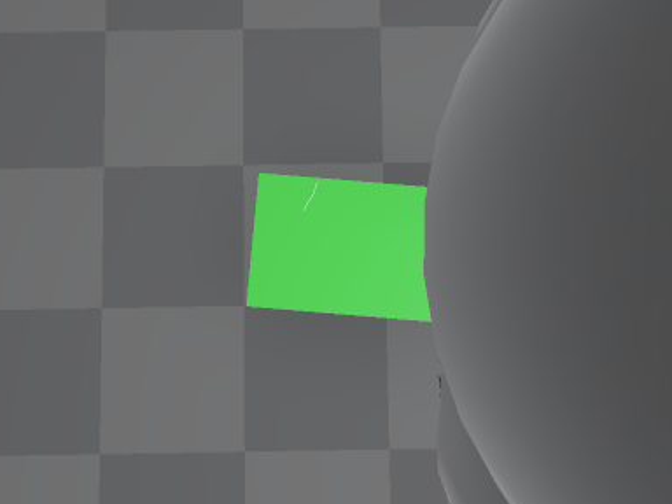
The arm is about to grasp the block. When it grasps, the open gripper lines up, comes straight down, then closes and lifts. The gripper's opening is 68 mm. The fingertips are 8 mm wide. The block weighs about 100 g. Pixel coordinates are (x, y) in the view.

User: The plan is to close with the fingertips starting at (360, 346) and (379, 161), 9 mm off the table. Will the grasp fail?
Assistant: No.
